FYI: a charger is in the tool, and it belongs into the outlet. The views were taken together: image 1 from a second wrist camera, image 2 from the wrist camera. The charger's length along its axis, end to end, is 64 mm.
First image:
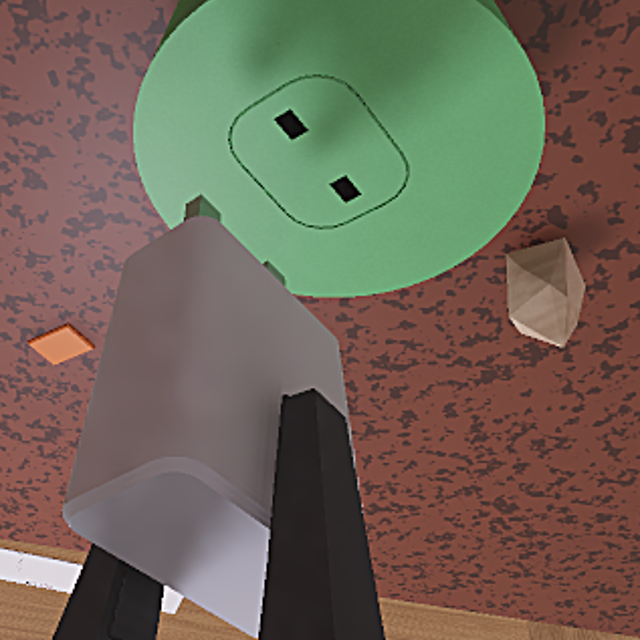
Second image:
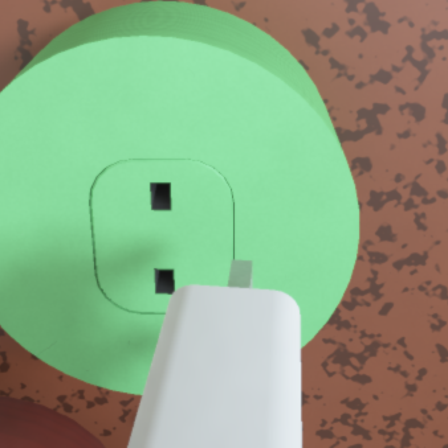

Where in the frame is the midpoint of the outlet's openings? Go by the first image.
(319, 158)

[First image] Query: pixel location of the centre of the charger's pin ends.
(237, 240)

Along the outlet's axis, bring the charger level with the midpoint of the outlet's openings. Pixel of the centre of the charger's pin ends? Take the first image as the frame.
(246, 178)

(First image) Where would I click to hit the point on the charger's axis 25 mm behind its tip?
(234, 331)

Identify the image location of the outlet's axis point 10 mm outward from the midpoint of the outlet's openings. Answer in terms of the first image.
(319, 184)

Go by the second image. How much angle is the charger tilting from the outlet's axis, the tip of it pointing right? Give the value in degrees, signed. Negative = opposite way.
5.3

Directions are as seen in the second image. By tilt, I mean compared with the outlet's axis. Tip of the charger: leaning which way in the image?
Right

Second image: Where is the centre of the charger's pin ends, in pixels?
(242, 321)

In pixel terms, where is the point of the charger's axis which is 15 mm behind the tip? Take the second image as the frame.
(236, 375)

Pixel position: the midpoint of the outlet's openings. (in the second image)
(162, 240)

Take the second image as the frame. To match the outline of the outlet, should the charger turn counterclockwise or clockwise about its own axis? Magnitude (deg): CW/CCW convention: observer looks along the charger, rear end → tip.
0.0 degrees

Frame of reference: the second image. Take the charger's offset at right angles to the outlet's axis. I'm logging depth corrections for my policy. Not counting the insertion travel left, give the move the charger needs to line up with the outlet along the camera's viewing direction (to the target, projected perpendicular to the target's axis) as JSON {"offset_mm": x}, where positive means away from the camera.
{"offset_mm": -3.4}

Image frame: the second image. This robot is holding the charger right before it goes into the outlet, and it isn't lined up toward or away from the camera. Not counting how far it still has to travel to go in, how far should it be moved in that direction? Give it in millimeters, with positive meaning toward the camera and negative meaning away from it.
+3.4 mm

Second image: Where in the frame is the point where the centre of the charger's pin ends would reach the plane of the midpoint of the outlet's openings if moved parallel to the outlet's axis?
(240, 259)
